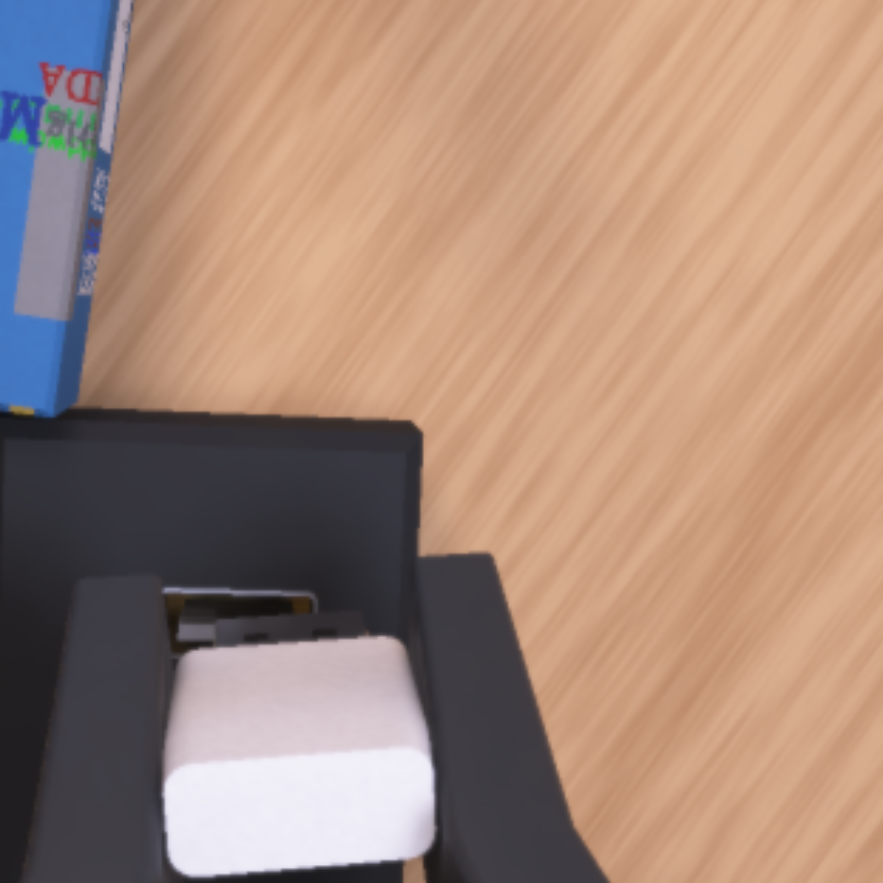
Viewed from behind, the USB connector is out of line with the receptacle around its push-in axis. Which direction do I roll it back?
Clockwise
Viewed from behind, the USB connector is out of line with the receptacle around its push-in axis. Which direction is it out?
Counterclockwise
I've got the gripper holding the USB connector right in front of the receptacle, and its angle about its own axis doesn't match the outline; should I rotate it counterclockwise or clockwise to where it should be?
Rotate it 6° clockwise.
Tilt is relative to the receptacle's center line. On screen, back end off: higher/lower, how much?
Lower, 6°
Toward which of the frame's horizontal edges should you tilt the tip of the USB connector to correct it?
Toward the bottom edge
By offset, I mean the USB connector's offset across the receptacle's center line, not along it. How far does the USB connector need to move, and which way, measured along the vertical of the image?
0.7 mm toward the top
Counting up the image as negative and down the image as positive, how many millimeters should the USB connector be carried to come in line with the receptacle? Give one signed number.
-0.7 mm
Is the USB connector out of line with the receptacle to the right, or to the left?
right
